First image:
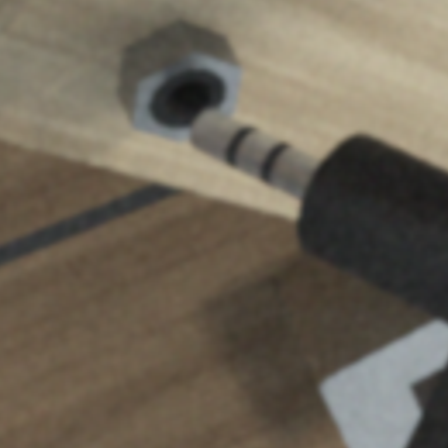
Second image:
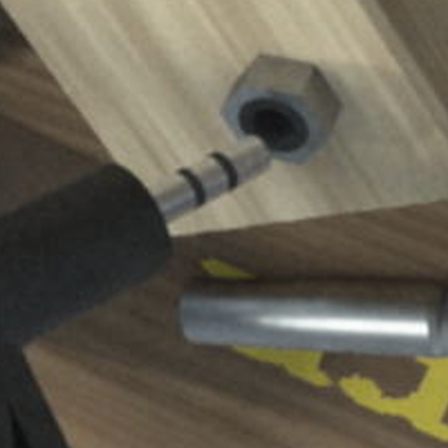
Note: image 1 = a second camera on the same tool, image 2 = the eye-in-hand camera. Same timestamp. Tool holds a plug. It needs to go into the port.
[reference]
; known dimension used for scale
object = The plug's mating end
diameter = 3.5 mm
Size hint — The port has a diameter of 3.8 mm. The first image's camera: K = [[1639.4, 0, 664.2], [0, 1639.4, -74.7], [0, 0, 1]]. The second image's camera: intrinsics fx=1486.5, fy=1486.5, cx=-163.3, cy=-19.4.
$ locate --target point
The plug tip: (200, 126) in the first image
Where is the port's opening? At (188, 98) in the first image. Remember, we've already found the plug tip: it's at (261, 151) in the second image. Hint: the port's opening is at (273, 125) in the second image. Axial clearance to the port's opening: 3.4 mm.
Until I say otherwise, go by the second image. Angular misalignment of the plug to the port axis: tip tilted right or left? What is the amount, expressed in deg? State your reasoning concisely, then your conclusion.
Tip at (261, 151)
20 mm back along its center line: (74, 248)
If it were straight, that would be at (181, 323)
The difference has a component of 130.1 px left
At about 12.92 px/mm, that's 130.1 / 12.92 = 10.1 mm
Its back end leans asin(10.1 / 20) = 30° that way, so its tip points right
Final answer: 30° right

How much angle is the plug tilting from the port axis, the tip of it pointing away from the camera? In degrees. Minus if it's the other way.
-4
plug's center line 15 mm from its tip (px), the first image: (350, 199)
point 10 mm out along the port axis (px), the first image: (227, 183)
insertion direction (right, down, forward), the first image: [-0.49, -0.58, 0.65]
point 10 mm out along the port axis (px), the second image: (236, 203)
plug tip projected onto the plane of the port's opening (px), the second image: (273, 125)
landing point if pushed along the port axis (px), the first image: (187, 99)
